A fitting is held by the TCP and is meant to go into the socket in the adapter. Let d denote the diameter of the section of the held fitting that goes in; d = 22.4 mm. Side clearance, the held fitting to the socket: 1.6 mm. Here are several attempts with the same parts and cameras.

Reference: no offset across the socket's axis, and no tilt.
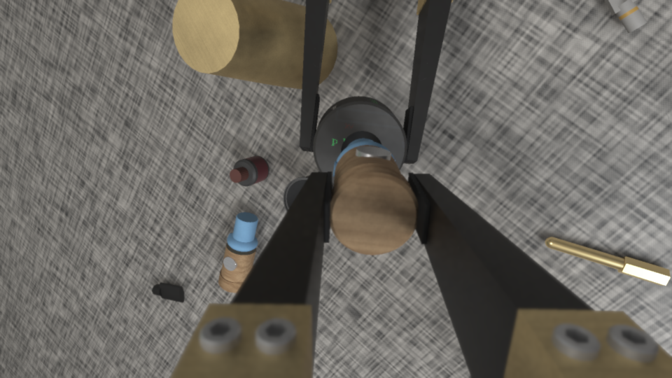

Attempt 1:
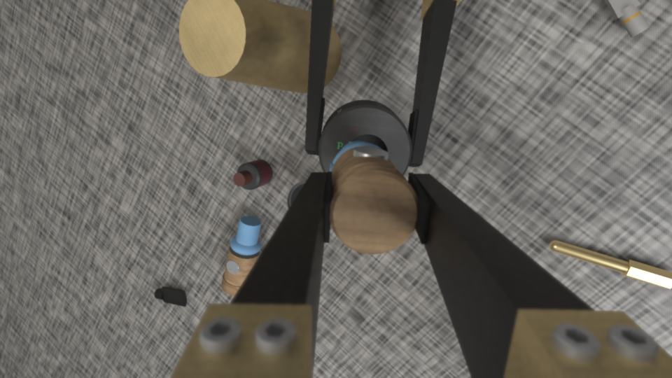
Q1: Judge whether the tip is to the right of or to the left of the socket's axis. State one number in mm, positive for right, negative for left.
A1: -6.5
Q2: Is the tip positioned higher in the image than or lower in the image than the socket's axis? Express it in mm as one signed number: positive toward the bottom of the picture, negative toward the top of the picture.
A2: -0.4
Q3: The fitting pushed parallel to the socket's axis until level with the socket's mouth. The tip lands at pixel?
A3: (356,154)

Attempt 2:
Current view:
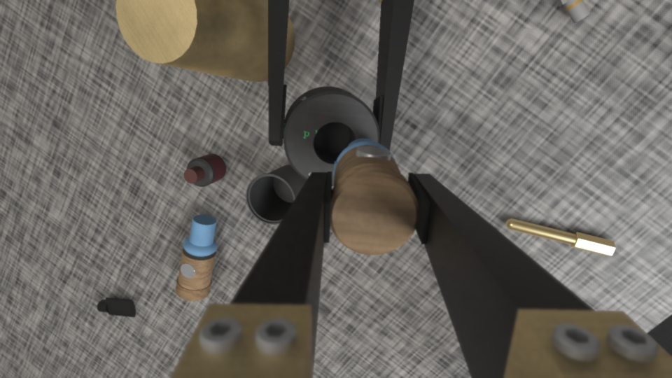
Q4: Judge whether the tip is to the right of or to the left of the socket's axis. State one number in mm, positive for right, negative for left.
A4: +15.2
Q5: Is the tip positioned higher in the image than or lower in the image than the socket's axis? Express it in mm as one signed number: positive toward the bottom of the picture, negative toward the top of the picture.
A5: +6.3
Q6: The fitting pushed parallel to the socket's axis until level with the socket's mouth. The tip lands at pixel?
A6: (359,152)

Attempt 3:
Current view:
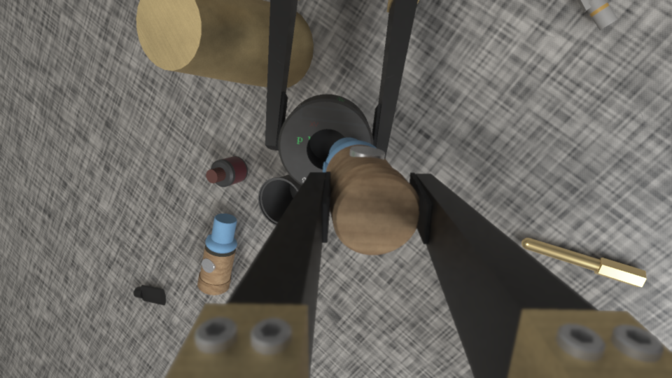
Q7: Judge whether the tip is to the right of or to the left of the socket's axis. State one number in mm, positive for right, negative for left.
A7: +11.7
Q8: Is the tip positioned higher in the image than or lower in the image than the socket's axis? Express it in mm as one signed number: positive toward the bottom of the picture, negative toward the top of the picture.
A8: +1.4
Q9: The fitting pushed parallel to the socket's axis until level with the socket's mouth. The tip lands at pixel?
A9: (347,152)

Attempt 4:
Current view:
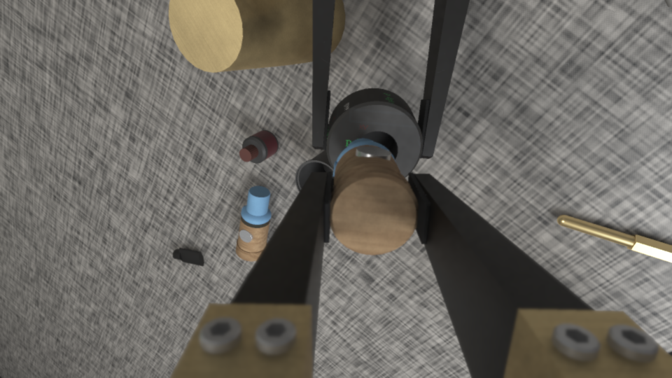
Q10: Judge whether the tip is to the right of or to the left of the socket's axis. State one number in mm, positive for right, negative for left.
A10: -8.4
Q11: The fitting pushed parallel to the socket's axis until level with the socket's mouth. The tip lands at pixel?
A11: (362,151)

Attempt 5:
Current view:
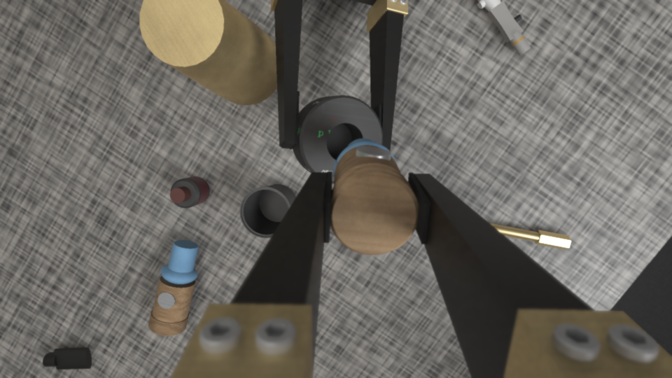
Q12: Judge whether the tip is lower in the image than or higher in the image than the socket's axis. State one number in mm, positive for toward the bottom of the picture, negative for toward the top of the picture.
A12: +5.3
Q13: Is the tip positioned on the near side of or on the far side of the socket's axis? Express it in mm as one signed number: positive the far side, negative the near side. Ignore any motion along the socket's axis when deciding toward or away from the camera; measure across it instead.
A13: +2.0
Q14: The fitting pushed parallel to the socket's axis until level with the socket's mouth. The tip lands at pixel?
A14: (345,151)
